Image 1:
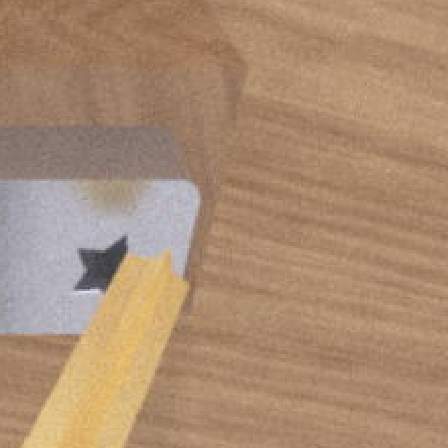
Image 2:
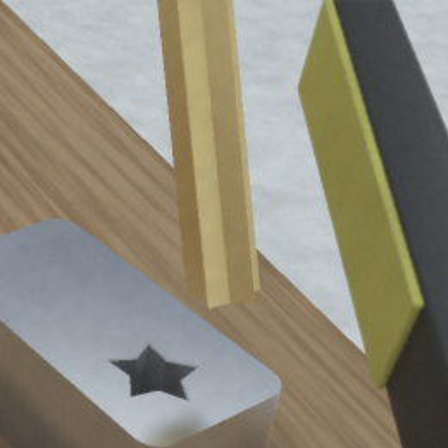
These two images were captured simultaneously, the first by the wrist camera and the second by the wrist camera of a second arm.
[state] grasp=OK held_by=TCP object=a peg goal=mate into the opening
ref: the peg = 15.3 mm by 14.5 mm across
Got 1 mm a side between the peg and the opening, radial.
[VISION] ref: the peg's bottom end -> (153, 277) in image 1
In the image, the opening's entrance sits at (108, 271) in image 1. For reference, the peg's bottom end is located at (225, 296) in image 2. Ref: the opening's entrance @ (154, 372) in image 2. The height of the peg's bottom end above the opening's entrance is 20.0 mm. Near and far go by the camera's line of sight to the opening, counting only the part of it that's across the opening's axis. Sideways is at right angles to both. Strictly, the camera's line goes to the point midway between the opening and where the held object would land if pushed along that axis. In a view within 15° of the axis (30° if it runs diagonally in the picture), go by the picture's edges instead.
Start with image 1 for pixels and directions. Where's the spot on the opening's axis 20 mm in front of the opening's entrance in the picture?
(119, 318)
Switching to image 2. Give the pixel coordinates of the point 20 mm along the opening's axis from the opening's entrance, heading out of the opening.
(169, 296)
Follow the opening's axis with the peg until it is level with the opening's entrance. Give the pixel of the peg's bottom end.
(209, 372)
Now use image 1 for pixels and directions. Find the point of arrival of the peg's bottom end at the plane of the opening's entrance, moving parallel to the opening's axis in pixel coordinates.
(139, 232)
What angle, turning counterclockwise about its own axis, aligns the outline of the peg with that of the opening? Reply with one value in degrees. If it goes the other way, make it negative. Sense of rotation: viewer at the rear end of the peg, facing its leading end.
0.0
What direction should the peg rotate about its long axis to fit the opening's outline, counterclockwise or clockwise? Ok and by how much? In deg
0.0°
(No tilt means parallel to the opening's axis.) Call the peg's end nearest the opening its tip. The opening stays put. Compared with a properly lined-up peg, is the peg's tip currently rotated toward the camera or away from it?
The tip is rotated 9.8° away from the camera.
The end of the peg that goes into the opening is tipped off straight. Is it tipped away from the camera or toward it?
away
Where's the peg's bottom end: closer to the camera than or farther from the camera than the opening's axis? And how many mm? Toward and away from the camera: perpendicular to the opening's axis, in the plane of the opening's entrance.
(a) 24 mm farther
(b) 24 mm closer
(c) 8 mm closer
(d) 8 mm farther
c
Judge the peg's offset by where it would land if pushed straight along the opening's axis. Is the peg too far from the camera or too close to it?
Too close to the camera, by 8 mm.
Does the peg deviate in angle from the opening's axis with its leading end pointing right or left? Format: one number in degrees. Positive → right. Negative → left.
+20.1
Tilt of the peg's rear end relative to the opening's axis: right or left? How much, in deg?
Left, 20.1°
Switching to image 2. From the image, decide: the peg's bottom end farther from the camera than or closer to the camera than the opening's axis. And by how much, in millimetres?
Farther, 4 mm
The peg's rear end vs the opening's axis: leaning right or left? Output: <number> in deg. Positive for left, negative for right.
+16.3
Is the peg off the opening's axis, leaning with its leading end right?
Yes
